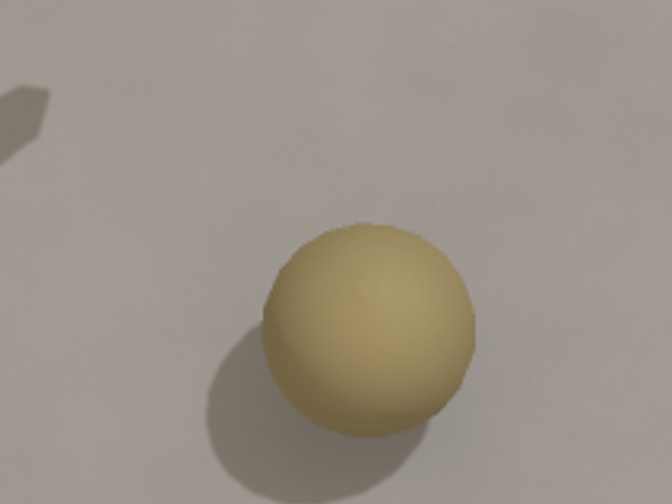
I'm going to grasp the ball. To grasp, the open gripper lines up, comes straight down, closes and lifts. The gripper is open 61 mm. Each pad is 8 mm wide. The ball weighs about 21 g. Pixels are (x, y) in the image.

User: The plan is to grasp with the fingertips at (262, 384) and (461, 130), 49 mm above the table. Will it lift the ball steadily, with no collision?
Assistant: No
